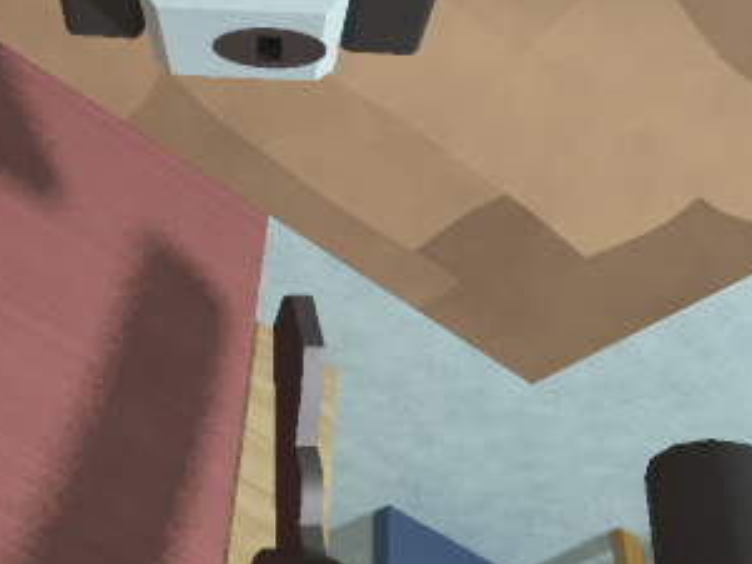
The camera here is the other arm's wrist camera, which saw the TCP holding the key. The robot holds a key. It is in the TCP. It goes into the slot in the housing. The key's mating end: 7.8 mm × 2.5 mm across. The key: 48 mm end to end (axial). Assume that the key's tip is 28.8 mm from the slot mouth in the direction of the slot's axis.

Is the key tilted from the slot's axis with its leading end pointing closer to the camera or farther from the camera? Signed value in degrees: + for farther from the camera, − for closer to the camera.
-2
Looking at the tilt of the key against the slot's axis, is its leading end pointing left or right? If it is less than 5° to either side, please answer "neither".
neither
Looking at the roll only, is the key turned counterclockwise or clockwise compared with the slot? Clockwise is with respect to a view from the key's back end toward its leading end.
clockwise
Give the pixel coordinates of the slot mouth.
(269, 49)
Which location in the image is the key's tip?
(298, 295)
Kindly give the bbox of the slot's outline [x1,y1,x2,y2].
[256, 35, 283, 61]
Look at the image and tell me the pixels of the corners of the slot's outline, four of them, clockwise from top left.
(257, 35), (283, 37), (281, 61), (256, 60)
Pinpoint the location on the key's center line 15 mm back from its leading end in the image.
(300, 440)
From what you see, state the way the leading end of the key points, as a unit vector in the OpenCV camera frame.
[0.01, -0.96, 0.27]
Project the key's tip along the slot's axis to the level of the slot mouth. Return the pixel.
(306, 49)
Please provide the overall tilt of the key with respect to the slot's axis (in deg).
4
